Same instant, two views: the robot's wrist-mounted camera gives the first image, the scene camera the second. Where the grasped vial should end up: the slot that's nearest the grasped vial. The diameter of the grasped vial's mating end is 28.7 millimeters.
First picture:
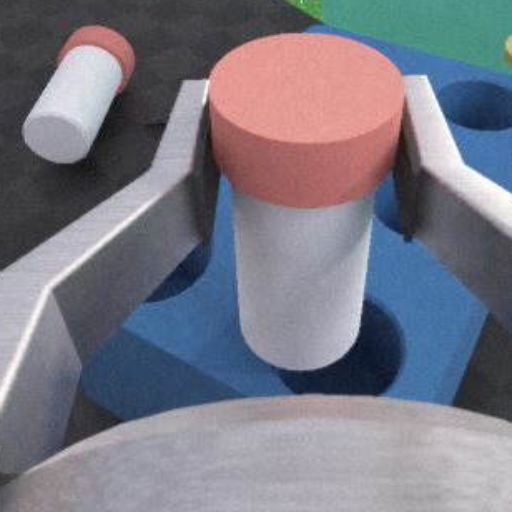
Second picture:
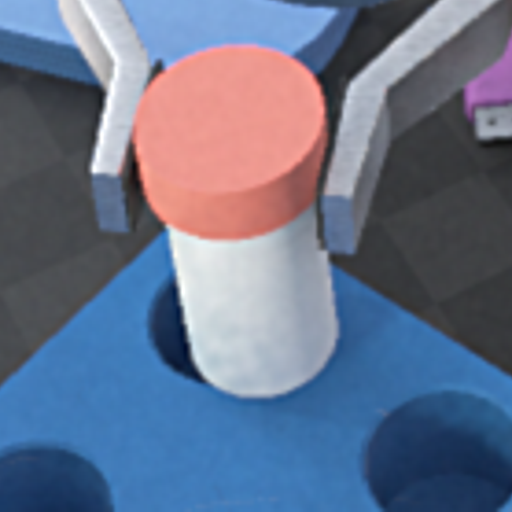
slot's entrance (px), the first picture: (336, 342)
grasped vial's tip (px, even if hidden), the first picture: (299, 318)
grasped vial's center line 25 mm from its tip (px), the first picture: (301, 247)
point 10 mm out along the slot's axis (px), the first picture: (337, 316)
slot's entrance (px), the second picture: (229, 315)
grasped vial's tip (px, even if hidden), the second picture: (264, 337)
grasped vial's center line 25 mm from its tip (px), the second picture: (252, 261)
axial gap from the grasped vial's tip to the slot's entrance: 1.6 mm
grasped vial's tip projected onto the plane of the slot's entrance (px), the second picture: (265, 342)
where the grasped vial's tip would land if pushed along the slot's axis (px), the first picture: (299, 322)

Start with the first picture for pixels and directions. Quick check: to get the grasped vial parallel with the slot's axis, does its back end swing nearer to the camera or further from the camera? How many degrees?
0°

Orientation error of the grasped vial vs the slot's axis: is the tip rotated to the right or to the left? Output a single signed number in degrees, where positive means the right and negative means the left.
-1

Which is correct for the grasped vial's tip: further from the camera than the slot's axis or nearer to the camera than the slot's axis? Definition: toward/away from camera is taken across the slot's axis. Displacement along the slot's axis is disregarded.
further

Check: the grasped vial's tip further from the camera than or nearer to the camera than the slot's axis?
further

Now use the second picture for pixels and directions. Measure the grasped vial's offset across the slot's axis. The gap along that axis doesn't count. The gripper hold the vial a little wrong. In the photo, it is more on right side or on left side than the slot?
Right side

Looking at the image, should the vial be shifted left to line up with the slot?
Yes
